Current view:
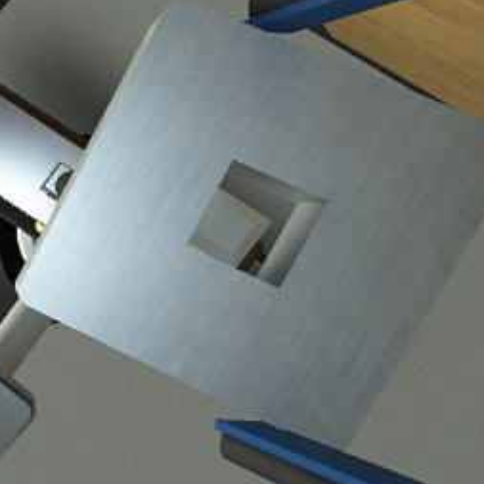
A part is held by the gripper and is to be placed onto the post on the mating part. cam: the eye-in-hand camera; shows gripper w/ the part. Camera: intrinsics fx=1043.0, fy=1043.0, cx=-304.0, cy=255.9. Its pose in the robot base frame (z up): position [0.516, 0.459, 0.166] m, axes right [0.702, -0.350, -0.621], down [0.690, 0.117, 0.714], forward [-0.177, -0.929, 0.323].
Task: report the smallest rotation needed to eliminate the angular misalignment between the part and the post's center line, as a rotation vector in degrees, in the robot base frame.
[0, 0, 1]

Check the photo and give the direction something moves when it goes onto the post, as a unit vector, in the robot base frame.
[0.00, -0.99, 0.13]

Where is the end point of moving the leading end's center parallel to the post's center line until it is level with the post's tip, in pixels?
(219, 224)

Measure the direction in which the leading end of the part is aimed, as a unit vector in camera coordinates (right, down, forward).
[0.26, -0.03, 0.97]

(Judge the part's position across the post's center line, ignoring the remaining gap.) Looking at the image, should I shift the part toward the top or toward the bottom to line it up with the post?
Shift it toward the bottom of the image.

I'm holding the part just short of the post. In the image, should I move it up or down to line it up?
down

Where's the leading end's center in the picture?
(231, 223)

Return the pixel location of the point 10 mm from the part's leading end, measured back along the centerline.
(248, 223)

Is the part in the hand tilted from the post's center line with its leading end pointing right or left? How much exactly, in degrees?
0°

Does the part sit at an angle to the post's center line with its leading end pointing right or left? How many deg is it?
0°

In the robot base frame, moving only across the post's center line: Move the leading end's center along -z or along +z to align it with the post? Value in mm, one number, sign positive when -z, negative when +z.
0

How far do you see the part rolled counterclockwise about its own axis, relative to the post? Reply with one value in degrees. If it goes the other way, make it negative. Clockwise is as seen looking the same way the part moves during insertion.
9

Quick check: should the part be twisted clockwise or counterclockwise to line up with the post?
clockwise

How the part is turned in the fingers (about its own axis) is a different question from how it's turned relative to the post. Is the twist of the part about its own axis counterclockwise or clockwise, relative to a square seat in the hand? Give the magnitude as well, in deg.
24° clockwise

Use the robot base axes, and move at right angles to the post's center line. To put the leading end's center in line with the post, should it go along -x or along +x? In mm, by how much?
1 mm +x

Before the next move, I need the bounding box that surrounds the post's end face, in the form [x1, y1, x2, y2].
[200, 203, 256, 254]

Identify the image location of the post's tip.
(228, 229)
